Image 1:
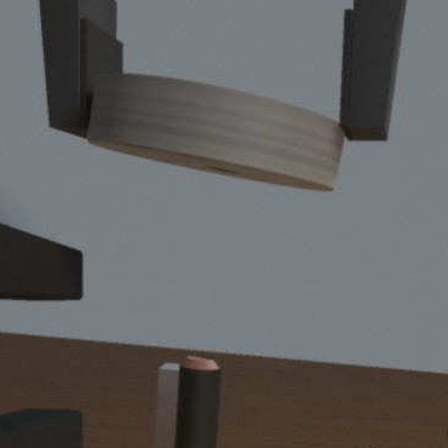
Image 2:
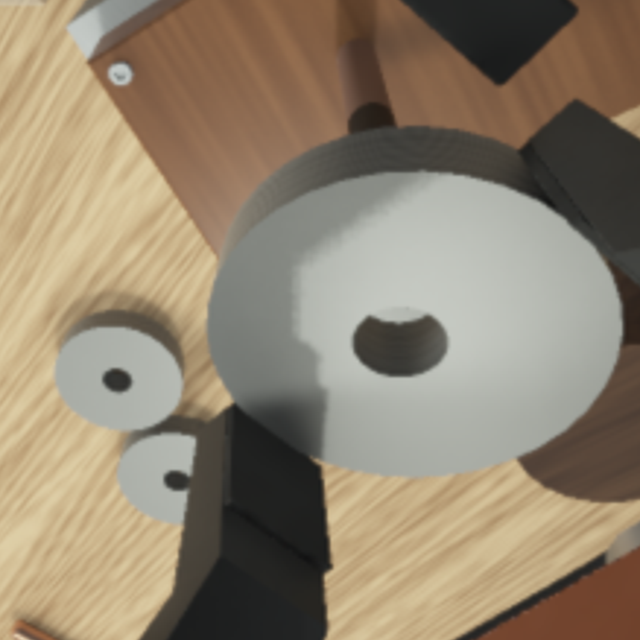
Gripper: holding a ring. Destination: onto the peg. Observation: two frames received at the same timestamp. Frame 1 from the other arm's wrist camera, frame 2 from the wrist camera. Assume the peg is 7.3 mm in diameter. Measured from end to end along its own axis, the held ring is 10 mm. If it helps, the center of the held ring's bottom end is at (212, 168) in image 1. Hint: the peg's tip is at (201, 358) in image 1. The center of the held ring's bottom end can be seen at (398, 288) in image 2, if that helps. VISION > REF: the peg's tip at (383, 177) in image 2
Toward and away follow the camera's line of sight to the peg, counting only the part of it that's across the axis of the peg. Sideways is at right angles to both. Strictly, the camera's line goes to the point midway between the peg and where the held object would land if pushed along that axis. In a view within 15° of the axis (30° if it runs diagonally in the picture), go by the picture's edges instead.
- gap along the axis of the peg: 31.7 mm
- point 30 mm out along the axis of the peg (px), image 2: (408, 287)
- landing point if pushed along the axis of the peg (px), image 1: (200, 359)
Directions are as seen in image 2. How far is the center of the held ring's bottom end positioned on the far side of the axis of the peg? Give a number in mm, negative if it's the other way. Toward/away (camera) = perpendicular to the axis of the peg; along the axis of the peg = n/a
-1.1
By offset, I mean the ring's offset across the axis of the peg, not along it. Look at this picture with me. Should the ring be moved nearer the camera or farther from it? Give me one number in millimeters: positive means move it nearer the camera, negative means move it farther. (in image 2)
-1.1 mm
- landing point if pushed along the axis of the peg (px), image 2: (374, 172)
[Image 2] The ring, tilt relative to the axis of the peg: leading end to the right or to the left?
right
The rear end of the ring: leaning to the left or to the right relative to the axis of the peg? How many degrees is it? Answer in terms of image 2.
6° left
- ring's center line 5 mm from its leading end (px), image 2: (398, 316)
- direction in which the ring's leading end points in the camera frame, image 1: [-0.19, 0.97, 0.15]
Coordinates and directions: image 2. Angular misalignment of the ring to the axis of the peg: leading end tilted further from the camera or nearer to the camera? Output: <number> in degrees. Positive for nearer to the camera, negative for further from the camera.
4
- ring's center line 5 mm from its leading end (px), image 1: (218, 137)
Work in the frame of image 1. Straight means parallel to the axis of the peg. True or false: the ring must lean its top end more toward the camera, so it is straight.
False
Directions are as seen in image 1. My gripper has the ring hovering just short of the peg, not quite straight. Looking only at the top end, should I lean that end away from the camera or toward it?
Away from the camera.
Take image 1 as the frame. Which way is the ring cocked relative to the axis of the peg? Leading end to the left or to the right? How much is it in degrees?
6° left
